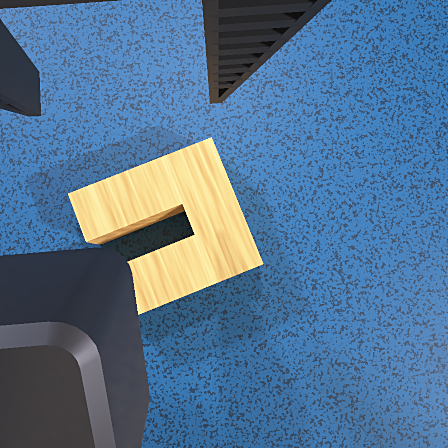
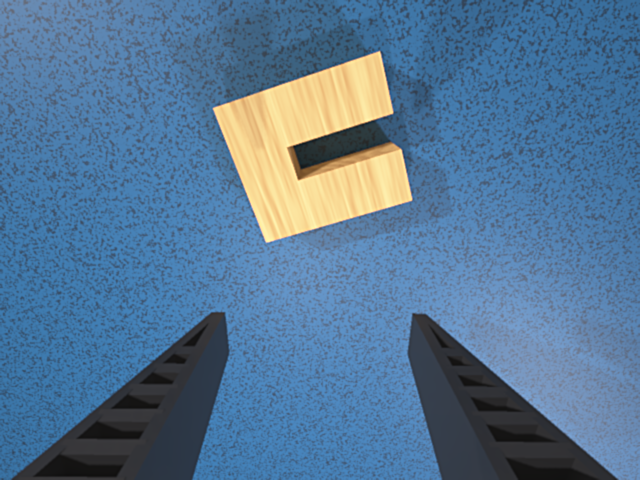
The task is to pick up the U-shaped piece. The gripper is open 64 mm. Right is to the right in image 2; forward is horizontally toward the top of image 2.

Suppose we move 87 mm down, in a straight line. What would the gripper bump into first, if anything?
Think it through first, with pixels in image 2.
Path of the gripper's tip: (318, 333) to (319, 239)
Height above the table: 123 mm to 36 mm
Nothing is in the way.
Answer: Nothing
